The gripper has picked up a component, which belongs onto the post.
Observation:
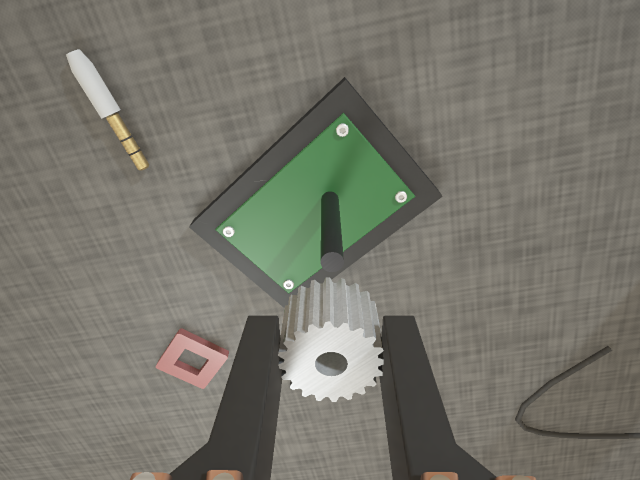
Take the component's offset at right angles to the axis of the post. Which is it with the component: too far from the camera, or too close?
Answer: Too far from the camera, 3.3 mm.
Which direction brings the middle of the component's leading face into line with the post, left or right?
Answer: right
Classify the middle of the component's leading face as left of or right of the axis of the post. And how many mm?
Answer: left, 1.2 mm
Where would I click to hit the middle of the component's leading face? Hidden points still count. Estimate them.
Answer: [330, 316]
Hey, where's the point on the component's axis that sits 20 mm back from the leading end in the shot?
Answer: [331, 359]
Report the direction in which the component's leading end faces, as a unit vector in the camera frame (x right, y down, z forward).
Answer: [0.01, -0.48, 0.88]
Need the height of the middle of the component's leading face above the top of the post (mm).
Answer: 29.2 mm
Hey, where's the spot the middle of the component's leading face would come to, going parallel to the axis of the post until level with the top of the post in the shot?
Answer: [329, 269]
